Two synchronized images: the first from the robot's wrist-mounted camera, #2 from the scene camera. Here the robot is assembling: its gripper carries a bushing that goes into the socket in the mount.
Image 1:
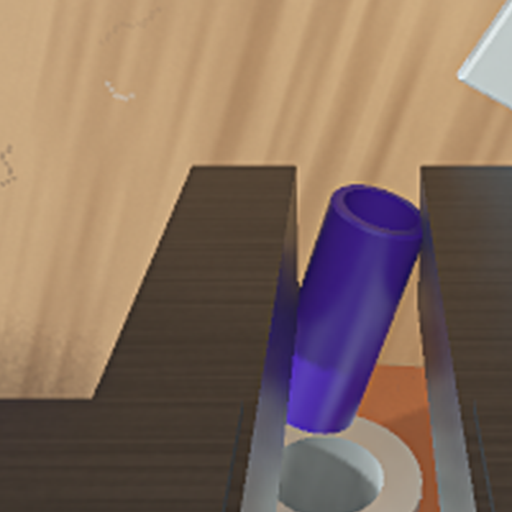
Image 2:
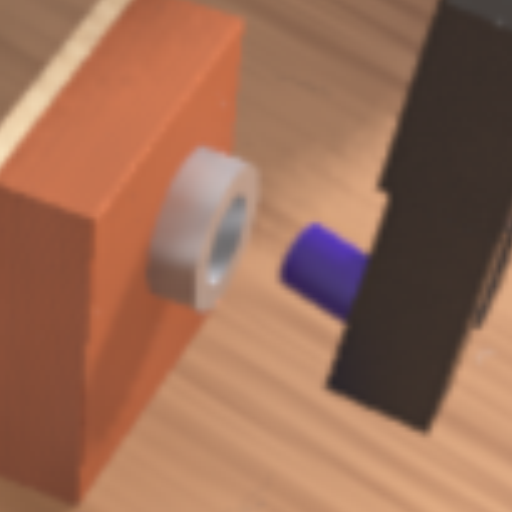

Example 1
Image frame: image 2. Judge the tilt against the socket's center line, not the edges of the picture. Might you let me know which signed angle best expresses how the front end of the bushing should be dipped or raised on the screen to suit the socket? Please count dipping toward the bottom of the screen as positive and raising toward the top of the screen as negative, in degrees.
+12°

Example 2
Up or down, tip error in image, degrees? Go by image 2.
Up 12°

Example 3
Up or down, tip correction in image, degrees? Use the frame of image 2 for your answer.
Down 12°

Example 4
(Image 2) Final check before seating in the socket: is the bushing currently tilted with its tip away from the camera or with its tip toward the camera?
It is tilted with its tip 8° away from the camera.

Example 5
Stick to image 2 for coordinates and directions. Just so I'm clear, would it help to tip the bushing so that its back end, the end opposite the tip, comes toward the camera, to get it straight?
No

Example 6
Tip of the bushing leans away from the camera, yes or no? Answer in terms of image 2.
Yes

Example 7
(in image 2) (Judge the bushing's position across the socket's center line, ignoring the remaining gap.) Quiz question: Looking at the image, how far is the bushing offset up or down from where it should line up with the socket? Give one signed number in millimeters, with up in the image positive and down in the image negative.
+1.7 mm

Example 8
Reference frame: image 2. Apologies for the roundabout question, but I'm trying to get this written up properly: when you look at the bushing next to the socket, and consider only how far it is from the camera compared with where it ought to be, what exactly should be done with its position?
Move it closer to the camera

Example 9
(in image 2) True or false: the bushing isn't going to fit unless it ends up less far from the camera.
True
